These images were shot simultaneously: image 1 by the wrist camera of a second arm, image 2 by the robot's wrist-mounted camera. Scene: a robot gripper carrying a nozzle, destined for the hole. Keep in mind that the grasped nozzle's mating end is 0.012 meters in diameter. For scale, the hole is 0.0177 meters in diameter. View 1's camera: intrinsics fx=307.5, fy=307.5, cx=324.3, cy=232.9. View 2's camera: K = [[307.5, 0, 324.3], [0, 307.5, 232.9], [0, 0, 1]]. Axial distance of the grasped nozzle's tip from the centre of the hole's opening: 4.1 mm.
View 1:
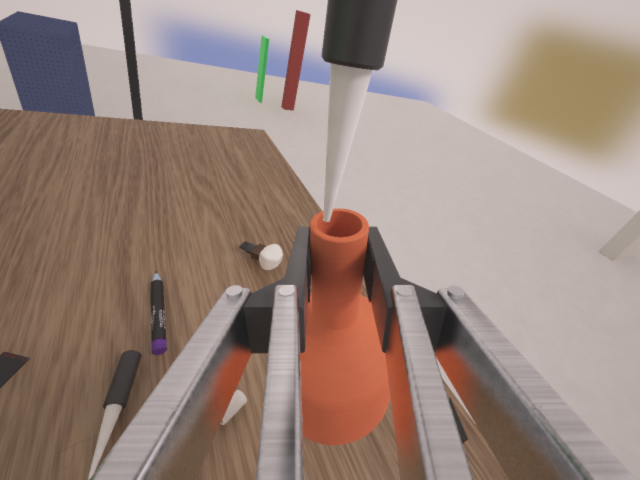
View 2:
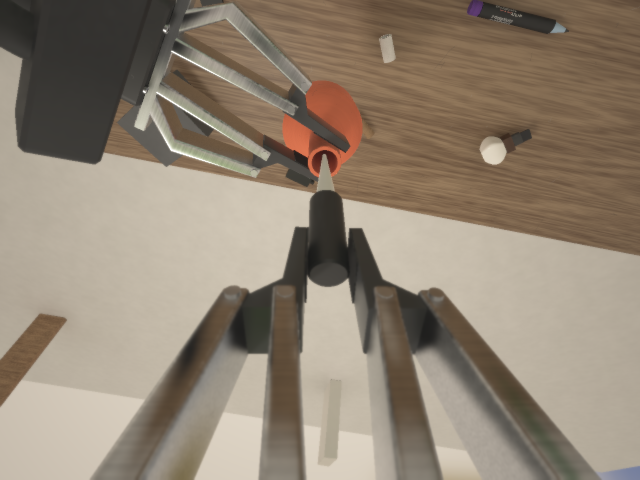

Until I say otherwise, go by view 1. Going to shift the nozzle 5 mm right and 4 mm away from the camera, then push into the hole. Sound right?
Not yet. Swing the nozzle's rear end 7° left and 5° towards the camera, pivoting on its tip. Then make that move, and guide it straight in.
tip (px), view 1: [326, 220]
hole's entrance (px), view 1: [339, 223]
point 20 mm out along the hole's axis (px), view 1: [341, 175]
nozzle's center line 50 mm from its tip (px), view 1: [351, 66]
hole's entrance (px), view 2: [324, 162]
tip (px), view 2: [324, 155]
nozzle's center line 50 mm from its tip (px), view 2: [326, 202]
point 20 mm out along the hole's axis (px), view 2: [325, 174]
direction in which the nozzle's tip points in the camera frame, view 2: [-0.02, -0.68, 0.74]
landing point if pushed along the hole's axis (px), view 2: [324, 153]
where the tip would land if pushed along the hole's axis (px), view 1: [326, 229]

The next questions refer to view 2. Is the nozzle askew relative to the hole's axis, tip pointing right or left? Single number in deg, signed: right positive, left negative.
1

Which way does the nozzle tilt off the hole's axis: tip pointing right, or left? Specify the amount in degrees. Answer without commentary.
right, 1°
